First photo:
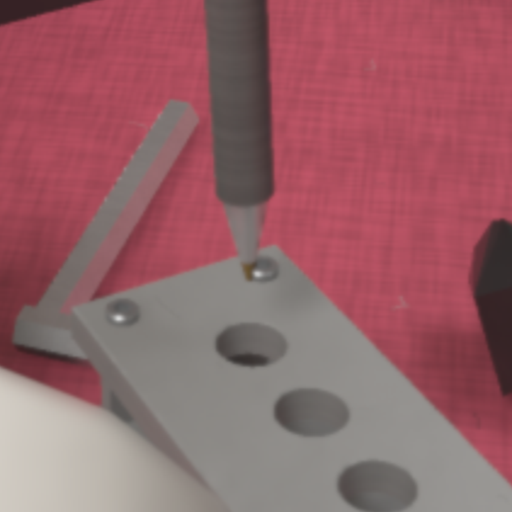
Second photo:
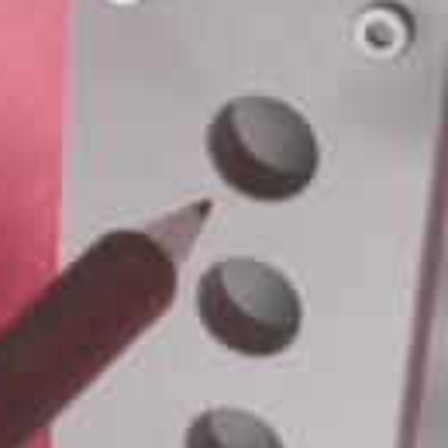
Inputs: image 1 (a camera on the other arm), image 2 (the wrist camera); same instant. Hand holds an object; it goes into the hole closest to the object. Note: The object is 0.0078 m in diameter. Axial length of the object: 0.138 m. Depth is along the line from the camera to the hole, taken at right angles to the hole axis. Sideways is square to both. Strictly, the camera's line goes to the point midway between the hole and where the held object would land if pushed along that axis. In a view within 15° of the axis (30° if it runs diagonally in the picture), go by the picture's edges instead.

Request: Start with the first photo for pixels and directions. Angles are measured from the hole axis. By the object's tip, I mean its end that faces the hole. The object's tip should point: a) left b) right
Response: a

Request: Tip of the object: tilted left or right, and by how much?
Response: Right by 3.6°
